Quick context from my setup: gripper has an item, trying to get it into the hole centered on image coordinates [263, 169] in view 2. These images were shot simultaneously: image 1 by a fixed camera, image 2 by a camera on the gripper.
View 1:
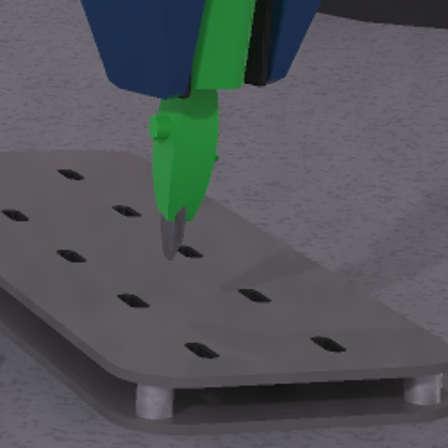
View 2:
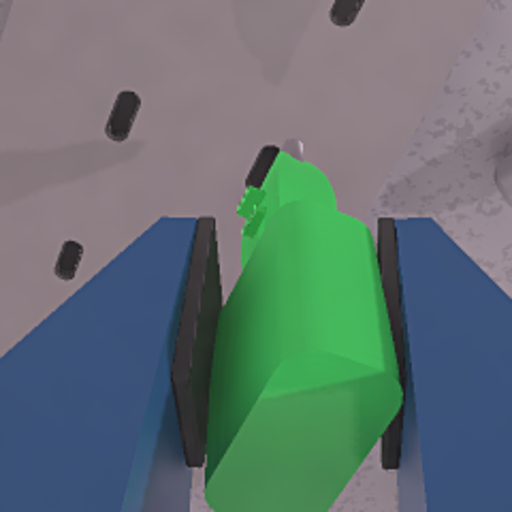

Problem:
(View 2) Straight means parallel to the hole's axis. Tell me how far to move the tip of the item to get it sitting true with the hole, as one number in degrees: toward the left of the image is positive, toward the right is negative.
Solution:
-2.9°
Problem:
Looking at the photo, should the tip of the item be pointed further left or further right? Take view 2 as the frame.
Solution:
It should be pointed further right.
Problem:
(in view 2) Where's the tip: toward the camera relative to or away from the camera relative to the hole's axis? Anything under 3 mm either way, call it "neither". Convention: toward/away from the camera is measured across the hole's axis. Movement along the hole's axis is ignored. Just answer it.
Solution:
Toward
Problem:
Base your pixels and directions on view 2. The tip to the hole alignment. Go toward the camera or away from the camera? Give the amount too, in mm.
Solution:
Away, 9 mm
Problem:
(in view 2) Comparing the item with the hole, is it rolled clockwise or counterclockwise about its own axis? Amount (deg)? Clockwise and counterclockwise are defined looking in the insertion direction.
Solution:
Clockwise, 2.6 deg
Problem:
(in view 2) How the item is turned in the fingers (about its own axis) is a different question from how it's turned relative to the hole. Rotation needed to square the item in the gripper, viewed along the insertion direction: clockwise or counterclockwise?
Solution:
Counterclockwise
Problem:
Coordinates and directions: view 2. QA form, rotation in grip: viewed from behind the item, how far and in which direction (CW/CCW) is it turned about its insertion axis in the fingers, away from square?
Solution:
26.8° CW
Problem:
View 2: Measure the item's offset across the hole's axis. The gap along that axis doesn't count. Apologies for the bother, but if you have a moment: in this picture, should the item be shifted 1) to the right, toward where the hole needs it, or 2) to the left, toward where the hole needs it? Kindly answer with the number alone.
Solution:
2
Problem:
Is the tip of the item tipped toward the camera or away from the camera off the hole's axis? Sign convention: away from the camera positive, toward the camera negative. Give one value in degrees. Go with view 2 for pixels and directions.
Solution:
9.9
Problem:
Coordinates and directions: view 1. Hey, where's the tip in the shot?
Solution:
[167, 256]
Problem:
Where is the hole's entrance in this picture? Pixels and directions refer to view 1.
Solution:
[133, 301]
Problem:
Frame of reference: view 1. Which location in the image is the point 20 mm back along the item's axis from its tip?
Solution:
[187, 124]
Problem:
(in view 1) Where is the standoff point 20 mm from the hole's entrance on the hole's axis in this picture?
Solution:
[142, 164]
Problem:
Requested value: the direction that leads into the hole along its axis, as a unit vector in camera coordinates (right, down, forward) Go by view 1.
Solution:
[-0.03, 0.95, 0.31]
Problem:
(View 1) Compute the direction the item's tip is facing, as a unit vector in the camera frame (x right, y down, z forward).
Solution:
[-0.08, 0.88, 0.47]
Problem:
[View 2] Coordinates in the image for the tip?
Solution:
[284, 149]
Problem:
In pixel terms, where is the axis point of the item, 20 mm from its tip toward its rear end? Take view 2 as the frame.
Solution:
[288, 240]
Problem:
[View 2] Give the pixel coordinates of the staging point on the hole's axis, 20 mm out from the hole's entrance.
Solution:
[252, 276]
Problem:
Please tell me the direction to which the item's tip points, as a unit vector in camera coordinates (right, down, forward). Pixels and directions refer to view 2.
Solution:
[-0.07, -0.37, 0.93]
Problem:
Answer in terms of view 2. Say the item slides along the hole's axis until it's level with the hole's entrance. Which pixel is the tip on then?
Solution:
[287, 106]
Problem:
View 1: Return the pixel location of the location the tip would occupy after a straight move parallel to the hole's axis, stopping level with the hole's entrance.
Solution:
[163, 318]
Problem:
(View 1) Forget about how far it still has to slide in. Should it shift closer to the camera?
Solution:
No
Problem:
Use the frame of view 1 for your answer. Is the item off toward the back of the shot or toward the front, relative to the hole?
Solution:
Toward the front
